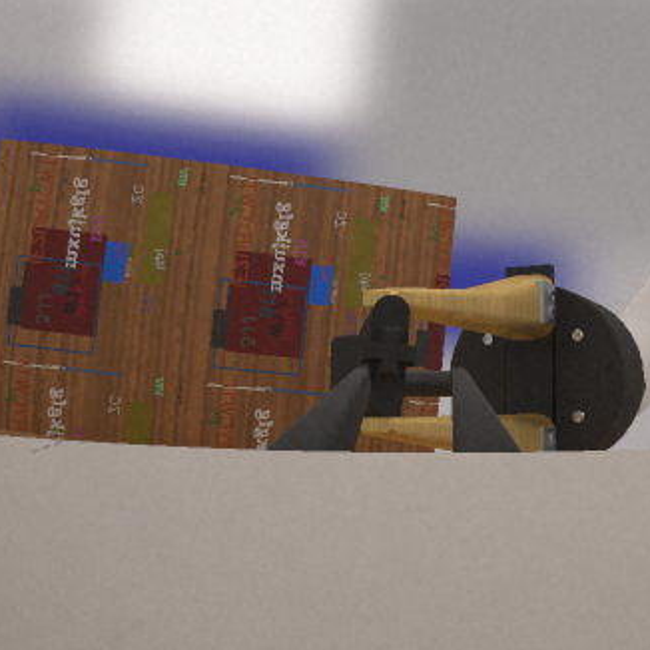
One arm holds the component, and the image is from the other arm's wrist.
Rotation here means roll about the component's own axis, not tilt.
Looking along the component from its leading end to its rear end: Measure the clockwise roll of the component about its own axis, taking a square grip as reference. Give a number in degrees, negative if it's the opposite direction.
4
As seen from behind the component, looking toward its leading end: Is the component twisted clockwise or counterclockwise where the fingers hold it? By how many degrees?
Counterclockwise, 4°
